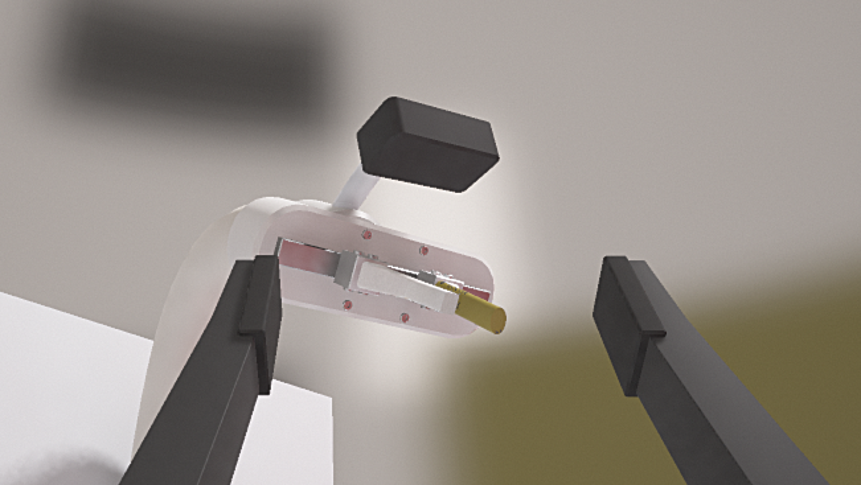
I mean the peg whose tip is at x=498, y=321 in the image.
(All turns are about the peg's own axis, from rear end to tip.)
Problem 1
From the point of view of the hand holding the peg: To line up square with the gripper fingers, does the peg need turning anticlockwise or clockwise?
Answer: Anticlockwise
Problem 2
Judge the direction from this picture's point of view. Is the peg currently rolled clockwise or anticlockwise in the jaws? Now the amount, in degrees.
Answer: 17 degrees anticlockwise
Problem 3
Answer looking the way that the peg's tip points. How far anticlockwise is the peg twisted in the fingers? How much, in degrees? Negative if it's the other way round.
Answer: -17
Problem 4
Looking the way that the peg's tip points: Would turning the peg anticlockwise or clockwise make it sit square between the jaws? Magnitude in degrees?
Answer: 17 degrees anticlockwise
